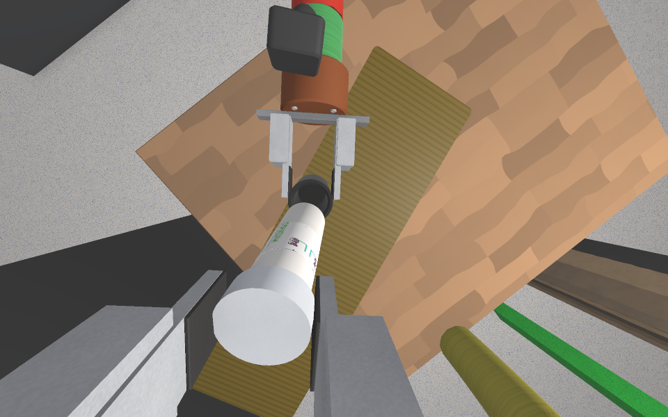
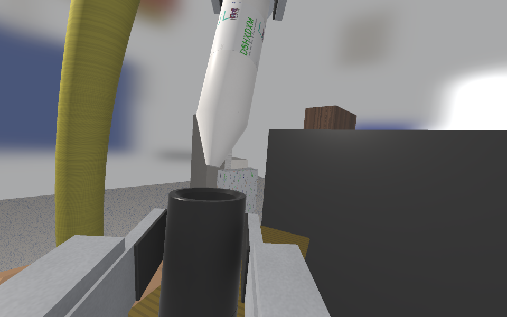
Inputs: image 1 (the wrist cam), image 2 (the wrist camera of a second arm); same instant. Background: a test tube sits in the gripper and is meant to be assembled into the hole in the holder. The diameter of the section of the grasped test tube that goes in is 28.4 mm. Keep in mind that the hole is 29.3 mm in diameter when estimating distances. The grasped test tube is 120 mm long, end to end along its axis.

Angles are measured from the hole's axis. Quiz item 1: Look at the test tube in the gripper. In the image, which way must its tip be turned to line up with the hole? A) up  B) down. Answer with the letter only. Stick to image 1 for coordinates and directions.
B
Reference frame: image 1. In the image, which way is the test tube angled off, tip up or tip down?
Tip up
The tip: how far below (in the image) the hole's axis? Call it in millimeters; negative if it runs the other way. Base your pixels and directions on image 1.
+3.5
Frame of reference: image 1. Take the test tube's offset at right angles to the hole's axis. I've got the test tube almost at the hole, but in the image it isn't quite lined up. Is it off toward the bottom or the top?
bottom
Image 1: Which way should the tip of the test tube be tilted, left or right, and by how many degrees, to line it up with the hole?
Left, 6 degrees
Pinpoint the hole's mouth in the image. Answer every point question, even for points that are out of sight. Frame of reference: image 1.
[310, 201]
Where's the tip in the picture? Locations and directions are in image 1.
[309, 209]
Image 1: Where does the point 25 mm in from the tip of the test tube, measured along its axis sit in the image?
[304, 221]
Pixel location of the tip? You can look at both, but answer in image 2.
[212, 166]
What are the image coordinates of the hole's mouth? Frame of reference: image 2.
[209, 193]
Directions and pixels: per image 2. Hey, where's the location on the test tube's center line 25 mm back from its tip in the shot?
[222, 122]
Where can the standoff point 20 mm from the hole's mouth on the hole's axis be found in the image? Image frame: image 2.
[212, 154]
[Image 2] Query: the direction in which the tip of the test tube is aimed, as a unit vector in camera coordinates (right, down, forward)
[-0.17, 0.97, -0.16]
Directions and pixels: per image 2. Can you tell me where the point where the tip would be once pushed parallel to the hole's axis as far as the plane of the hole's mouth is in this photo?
[210, 192]
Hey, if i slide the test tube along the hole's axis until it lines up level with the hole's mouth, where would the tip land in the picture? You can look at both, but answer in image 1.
[310, 205]
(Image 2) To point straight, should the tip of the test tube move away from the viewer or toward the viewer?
away
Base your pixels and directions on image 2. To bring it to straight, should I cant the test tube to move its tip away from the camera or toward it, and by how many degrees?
Tip away from the camera, 8°
